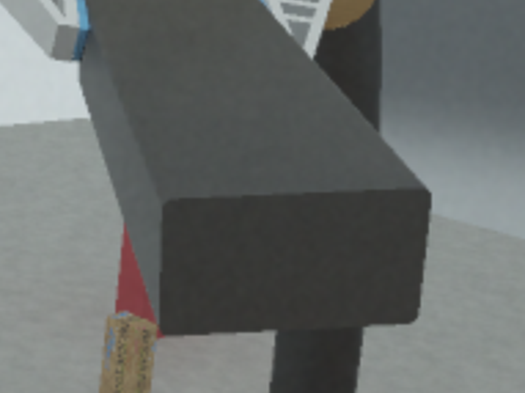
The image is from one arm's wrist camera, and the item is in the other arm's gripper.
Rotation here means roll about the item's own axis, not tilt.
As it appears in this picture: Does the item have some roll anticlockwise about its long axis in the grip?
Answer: yes
